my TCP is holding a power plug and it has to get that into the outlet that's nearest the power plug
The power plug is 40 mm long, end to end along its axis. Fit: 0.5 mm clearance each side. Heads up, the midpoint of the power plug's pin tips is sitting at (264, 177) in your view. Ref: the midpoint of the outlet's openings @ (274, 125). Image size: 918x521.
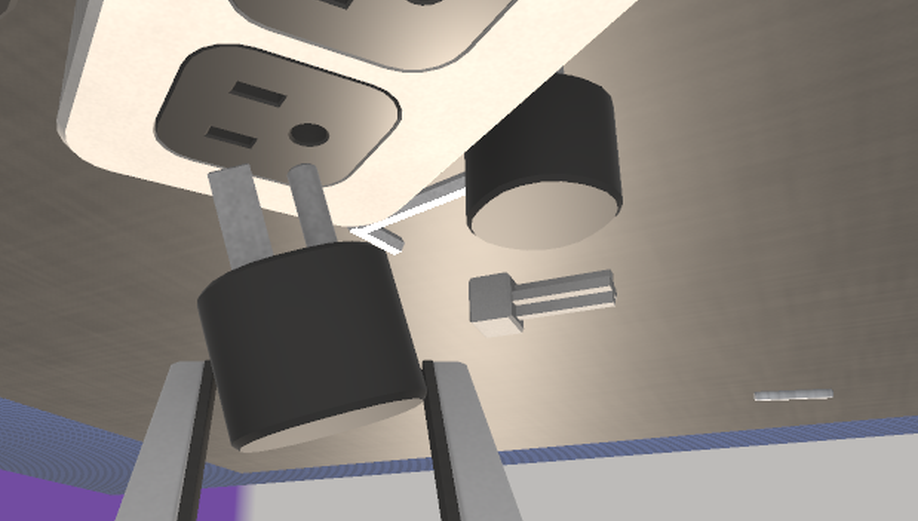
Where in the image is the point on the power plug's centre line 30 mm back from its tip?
(314, 363)

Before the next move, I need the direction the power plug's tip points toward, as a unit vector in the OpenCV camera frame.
[-0.26, -0.94, 0.20]

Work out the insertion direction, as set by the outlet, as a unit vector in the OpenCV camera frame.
[0.04, -0.94, 0.34]

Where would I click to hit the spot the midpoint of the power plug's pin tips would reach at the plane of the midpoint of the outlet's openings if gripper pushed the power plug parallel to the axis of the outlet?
(267, 127)

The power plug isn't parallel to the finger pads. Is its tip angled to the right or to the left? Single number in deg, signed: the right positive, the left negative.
-15

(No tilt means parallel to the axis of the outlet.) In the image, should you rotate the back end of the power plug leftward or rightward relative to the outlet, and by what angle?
Leftward, 18°

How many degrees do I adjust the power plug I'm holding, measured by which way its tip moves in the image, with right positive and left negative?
18°

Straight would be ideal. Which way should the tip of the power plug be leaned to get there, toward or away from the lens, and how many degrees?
Away from the lens, 6°

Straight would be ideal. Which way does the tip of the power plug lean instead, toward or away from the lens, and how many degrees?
Toward the lens, 6°

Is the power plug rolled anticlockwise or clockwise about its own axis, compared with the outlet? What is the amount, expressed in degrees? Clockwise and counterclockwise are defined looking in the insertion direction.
Anticlockwise, 24°

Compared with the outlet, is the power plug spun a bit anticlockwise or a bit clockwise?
anticlockwise
